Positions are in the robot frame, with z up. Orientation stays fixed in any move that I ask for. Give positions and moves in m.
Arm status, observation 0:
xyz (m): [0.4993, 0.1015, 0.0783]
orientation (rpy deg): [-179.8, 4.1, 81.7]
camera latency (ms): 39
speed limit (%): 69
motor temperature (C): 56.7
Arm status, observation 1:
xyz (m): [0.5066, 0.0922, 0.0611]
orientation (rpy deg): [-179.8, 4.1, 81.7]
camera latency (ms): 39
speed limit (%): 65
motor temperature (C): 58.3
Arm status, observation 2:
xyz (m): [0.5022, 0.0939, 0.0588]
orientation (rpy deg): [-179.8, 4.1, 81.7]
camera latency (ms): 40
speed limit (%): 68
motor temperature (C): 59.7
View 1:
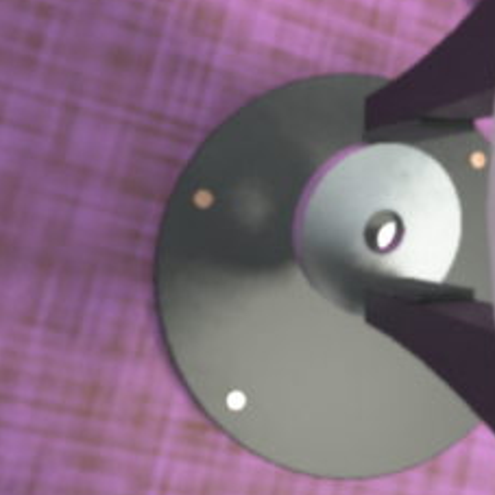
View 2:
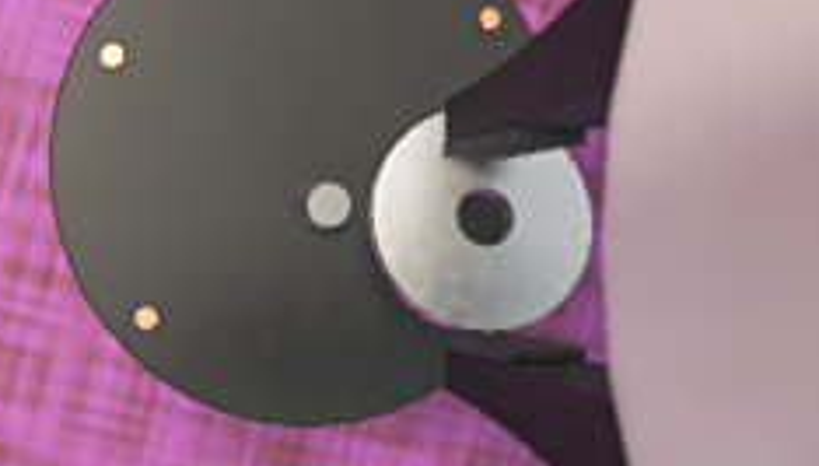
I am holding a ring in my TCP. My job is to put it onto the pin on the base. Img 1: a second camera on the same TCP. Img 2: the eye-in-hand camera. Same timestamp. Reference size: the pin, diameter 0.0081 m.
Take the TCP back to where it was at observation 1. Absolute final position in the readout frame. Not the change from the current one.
[0.5066, 0.0922, 0.0611]
